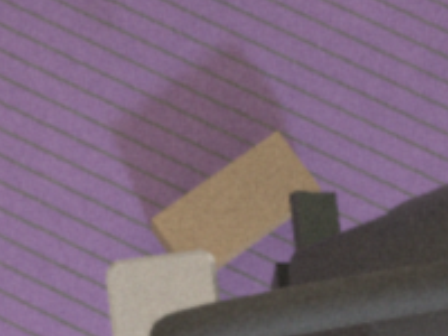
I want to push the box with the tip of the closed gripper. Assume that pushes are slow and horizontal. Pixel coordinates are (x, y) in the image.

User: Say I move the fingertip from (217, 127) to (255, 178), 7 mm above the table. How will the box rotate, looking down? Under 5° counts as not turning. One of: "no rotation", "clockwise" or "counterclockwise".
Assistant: clockwise
